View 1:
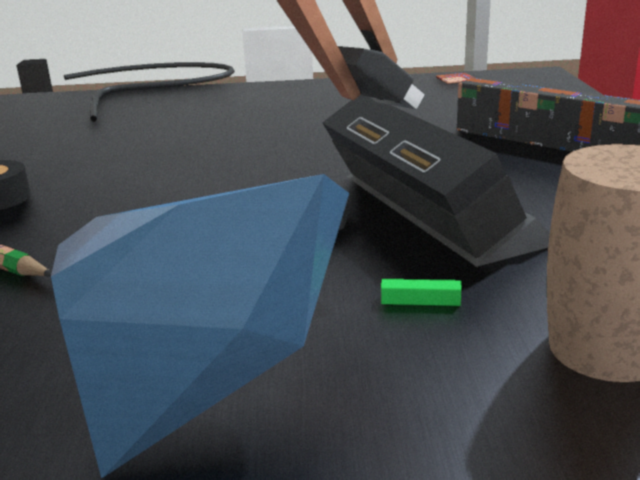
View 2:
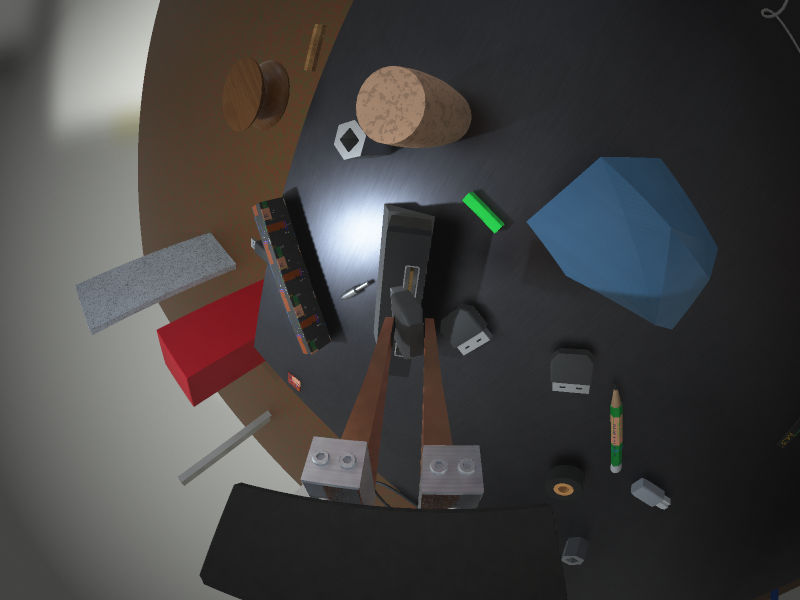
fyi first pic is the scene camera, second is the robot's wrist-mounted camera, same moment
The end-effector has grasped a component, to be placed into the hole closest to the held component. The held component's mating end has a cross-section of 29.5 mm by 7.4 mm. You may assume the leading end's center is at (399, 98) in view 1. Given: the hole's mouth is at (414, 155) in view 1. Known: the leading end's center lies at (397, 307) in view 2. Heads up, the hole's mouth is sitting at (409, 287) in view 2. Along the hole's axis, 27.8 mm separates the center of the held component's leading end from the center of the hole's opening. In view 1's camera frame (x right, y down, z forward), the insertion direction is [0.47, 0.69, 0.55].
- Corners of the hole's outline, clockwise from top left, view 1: (391, 151), (404, 141), (439, 159), (425, 171)
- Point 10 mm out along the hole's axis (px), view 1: (405, 138)
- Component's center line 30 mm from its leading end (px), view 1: (352, 60)
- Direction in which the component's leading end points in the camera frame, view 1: [0.71, 0.40, 0.58]
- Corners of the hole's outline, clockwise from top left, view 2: (406, 266), (418, 268), (413, 306), (401, 305)
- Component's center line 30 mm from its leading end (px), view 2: (413, 336)
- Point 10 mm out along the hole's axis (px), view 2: (409, 294)
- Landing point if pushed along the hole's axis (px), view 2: (400, 286)
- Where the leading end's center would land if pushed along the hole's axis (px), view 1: (424, 147)
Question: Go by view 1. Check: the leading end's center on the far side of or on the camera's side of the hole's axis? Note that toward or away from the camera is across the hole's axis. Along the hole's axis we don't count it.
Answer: Far side
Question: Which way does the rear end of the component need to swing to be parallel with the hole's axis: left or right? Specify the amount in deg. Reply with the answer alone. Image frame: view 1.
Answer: Right, 19 degrees
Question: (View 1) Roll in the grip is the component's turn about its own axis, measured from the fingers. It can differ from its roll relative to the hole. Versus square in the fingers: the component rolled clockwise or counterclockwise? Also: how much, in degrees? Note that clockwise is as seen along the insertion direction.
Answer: Counterclockwise, 3 degrees
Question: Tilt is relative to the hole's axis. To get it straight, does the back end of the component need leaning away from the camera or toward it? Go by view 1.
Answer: Away from the camera
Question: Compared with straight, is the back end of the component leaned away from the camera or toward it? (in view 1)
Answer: Toward the camera
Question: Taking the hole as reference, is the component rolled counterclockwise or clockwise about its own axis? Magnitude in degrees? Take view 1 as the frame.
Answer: Counterclockwise, 9 degrees
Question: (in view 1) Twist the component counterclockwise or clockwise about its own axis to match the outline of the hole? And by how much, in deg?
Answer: Clockwise, 9 degrees
